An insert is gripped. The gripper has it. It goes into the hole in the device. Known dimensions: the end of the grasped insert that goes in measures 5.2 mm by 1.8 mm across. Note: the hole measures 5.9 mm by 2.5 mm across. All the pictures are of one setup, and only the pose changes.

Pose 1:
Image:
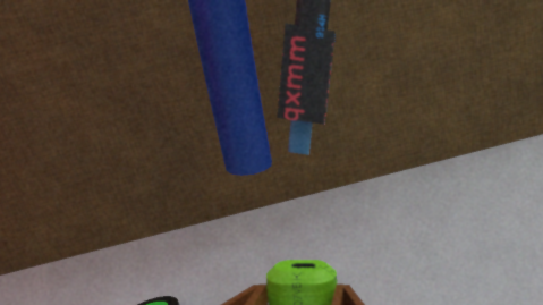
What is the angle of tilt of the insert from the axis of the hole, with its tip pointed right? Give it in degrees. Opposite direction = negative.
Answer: -9
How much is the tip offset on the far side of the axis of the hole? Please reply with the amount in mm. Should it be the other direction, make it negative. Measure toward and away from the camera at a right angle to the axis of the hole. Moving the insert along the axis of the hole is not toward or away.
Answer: 1.7
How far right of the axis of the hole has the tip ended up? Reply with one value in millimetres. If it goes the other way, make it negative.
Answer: 0.3
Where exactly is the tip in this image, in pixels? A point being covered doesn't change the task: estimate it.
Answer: [298, 153]

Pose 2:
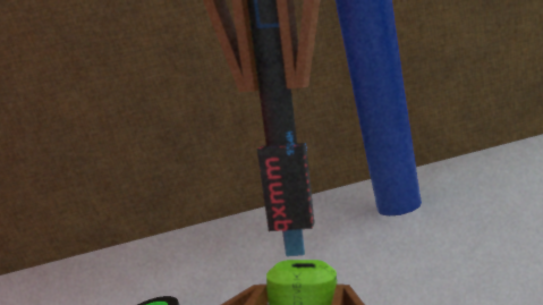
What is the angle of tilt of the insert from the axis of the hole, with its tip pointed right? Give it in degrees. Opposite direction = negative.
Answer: 3
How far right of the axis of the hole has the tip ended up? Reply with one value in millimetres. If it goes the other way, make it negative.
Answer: -1.9
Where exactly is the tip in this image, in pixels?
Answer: [295, 255]

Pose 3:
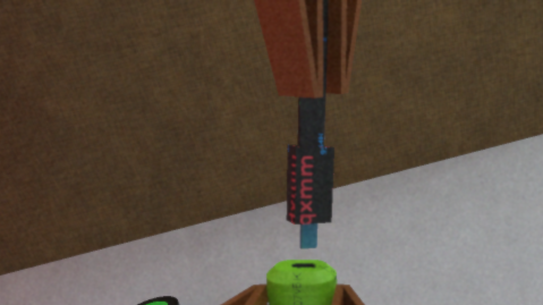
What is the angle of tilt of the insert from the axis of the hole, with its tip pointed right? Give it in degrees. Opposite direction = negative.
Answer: -4
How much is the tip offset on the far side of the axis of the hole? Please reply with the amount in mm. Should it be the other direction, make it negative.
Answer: 11.2
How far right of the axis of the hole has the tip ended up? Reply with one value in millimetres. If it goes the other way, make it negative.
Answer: 1.6
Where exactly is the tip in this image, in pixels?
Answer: [308, 247]

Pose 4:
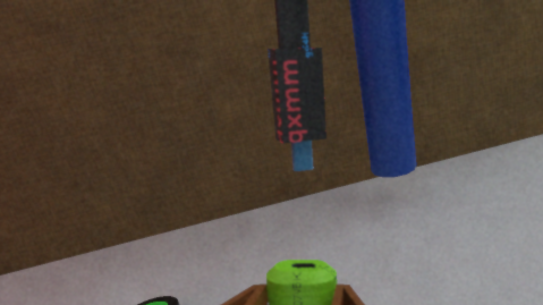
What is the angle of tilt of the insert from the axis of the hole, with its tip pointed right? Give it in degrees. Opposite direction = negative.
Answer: 1
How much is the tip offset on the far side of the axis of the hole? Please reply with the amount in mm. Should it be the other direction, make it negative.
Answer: 3.6
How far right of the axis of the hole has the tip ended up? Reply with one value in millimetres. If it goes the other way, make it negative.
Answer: 1.3
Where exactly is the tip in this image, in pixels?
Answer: [303, 169]

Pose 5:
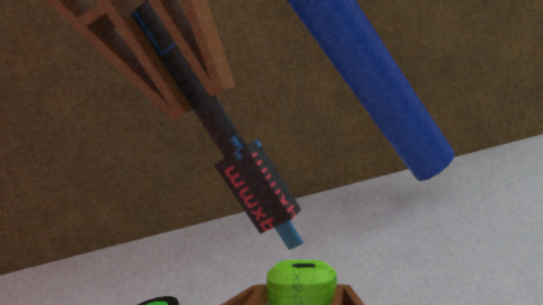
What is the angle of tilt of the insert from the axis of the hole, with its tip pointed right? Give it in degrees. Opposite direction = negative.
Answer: 29
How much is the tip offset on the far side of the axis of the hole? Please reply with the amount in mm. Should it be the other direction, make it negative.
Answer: 1.5
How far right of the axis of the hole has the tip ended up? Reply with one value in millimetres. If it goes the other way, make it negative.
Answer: -1.6
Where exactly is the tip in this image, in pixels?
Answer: [296, 246]

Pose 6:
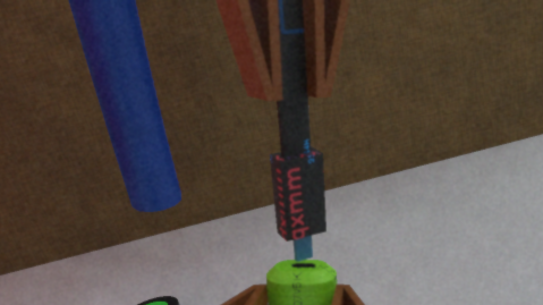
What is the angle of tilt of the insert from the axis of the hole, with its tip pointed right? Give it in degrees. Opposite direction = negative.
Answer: 1
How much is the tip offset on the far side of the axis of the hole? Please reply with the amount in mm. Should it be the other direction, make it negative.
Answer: -0.1
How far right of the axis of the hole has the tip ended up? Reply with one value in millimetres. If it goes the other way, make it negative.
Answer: 0.2
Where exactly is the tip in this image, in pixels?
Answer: [303, 258]

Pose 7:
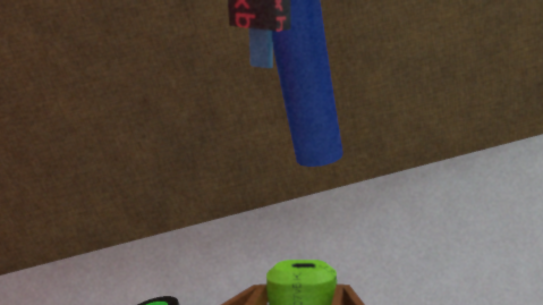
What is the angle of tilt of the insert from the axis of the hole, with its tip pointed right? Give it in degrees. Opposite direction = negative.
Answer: -3
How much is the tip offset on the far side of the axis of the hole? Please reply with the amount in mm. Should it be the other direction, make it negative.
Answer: -6.3
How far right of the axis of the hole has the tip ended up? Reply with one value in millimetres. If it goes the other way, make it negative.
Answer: -6.7
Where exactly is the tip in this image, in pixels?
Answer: [261, 66]

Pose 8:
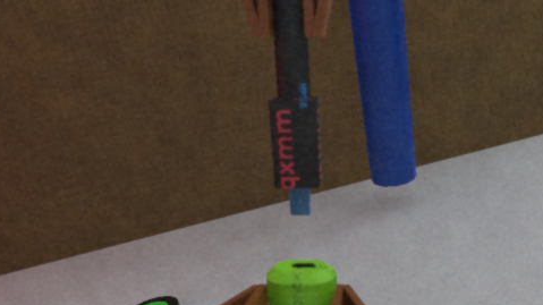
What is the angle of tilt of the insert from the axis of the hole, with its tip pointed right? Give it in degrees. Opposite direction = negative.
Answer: 0
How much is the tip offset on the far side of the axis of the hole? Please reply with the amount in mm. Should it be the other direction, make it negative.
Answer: 0.0
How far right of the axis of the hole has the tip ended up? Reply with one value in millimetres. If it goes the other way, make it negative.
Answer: 0.0
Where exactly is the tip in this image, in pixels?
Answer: [300, 214]
